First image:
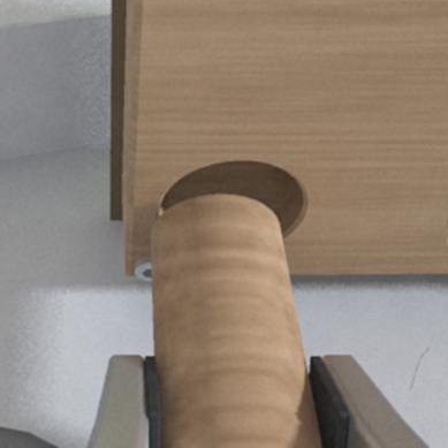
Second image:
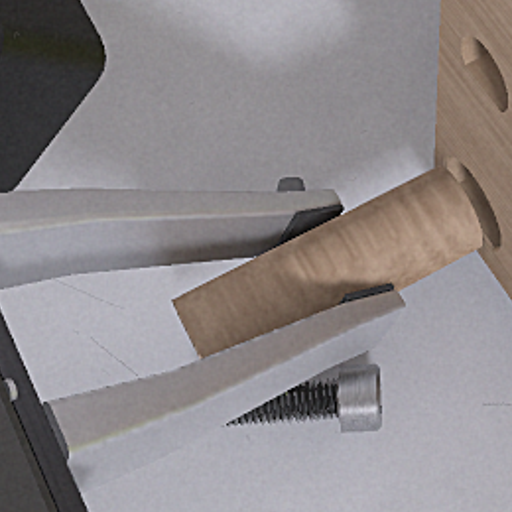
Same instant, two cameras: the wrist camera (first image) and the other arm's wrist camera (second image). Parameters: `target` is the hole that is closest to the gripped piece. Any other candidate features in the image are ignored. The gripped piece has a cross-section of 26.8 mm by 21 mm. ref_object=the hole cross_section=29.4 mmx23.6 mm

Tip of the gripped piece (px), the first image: (214, 236)
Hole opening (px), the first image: (231, 212)
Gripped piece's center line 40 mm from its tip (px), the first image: (235, 427)
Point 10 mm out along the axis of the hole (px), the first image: (238, 252)
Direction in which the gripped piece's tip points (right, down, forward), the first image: [0.01, -0.73, 0.69]
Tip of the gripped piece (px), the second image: (458, 206)
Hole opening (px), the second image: (471, 203)
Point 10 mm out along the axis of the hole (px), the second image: (442, 219)
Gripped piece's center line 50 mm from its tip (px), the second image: (304, 286)
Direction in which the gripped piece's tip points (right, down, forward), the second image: [0.85, -0.42, 0.31]
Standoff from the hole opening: 2.2 mm
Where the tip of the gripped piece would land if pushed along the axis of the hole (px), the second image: (464, 203)
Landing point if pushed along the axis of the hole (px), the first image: (213, 227)
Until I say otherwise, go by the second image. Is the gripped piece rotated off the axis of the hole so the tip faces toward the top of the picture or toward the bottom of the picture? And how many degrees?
Down, 1.4 degrees
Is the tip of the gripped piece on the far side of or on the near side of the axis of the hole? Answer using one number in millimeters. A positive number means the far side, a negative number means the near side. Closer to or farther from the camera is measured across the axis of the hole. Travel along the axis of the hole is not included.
5.8
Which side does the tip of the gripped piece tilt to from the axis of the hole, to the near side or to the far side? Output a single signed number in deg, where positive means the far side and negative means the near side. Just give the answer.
-0.7
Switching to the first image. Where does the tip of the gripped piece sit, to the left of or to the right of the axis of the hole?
Left
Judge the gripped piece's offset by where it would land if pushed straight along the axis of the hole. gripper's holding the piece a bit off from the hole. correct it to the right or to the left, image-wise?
to the right
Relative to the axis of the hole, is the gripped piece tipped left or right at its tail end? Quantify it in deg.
Left, 1.5 degrees
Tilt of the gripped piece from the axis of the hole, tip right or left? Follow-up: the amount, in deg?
Right, 1.5 degrees
